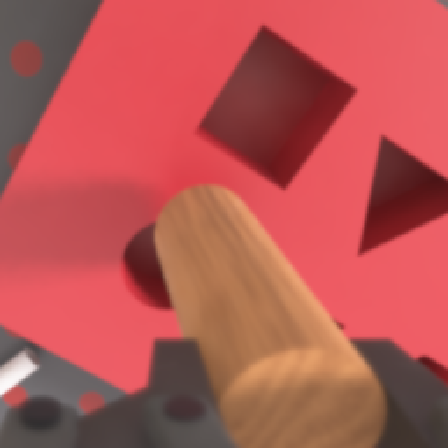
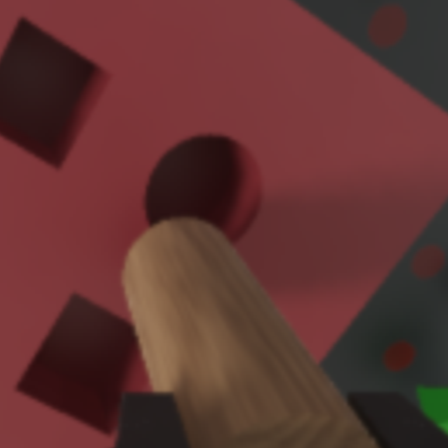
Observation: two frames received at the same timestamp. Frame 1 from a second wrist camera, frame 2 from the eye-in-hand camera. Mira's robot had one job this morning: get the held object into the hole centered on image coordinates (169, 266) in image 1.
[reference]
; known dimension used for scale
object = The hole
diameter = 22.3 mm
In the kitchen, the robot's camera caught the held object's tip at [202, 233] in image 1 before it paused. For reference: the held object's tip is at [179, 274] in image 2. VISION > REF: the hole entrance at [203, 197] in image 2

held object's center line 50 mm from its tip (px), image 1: [254, 336]
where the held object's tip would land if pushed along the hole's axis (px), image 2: [168, 257]
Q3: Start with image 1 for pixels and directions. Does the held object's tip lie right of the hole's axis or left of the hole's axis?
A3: right
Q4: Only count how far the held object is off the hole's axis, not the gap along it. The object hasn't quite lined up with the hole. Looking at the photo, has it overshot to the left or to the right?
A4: It has overshot to the right.
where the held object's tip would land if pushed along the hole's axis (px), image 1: [198, 219]
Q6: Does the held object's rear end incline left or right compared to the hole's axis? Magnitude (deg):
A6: right, 3°
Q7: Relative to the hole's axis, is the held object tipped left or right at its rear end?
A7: right
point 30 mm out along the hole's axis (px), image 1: [177, 320]
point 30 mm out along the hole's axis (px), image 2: [248, 242]
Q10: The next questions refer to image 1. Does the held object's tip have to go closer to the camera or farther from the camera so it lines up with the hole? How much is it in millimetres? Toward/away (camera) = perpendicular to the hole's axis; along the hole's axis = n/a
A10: farther, 9.2 mm
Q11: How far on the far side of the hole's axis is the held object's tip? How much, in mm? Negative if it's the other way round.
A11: -9.2
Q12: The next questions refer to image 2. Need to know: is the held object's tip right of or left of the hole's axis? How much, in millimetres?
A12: left, 5.8 mm
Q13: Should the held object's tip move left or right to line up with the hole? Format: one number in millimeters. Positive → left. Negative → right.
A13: -5.8
